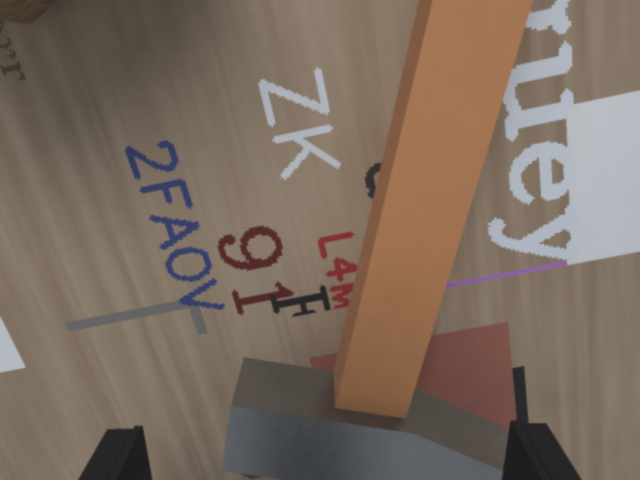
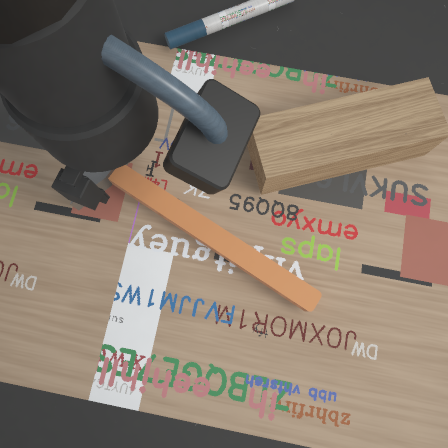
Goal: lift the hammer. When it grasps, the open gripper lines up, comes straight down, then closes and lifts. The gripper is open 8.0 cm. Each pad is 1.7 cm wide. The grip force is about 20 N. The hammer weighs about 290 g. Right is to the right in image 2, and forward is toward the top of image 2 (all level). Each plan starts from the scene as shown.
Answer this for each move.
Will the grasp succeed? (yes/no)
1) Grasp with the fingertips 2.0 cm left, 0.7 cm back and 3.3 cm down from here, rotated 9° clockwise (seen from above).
no
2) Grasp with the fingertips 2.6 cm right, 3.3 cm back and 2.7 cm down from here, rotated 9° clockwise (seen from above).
yes
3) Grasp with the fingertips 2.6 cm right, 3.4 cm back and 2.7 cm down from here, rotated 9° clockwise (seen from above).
yes
